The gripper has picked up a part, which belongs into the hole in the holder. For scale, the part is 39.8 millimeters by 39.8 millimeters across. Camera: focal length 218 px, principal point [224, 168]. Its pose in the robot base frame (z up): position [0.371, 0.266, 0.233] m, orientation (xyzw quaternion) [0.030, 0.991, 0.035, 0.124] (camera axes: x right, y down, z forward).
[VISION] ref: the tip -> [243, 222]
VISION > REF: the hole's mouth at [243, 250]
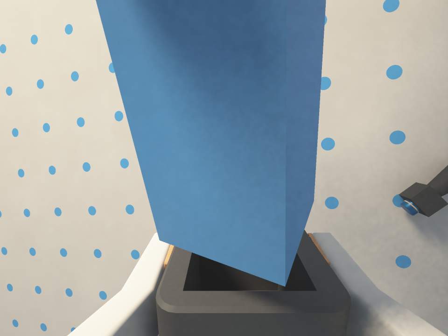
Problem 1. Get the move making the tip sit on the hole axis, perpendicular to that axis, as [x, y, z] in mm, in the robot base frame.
[0.2, -1.0, -6.0]
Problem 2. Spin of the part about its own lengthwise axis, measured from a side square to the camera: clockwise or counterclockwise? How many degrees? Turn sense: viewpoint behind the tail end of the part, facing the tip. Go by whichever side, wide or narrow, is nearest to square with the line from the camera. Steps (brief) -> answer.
Across its tip, its midline runs from [199, 211] to [298, 235]
Square to the camera, that would run from [189, 225] to [297, 218]
So it's rolled about 28° clockwise
Answer: 28 degrees clockwise
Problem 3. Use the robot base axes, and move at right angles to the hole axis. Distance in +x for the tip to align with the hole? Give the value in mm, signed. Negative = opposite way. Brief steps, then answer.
Move right ≈ 0.6 mm, along [-0.99, 0.09, -0.15]
Move away from the camera ≈ 6.1 mm, along [0.13, -0.17, -0.98]
x: 0.6 × -0.99 + 6.1 × 0.13 = 0.2 mm
Answer: 0.2
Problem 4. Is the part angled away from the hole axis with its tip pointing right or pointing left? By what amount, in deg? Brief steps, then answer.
Tip at [243, 222]
50 mm back along its center line: [229, 63]
If it were straight, that would be at [246, 65]
The difference has a component of 15.7 px left
At about 3.62 px/mm, that's 15.7 / 3.62 = 4.3 mm
Its tail end leans asin(4.3 / 50) = 5° that way, so its tip points right
Answer: 5 degrees right
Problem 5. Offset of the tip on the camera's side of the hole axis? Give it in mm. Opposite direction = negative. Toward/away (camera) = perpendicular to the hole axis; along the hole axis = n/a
6.1
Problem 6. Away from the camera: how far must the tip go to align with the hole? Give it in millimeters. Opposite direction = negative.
6.1
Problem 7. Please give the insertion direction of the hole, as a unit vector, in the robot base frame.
[0.11, 0.98, -0.15]
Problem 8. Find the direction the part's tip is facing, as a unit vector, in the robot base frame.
[0.04, 0.95, -0.31]
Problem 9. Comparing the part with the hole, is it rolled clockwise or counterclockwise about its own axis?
Clockwise
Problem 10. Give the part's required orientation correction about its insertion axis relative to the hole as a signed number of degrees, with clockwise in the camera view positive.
-30°
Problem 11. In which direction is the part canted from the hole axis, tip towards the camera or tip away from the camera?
Away
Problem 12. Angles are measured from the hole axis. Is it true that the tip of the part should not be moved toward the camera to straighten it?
No
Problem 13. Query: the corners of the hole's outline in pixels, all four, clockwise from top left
[198, 225], [282, 225], [317, 291], [182, 291]
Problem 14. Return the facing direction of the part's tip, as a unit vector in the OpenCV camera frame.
[0.10, 0.92, 0.37]
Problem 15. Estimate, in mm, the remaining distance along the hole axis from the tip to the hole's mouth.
15.3 mm
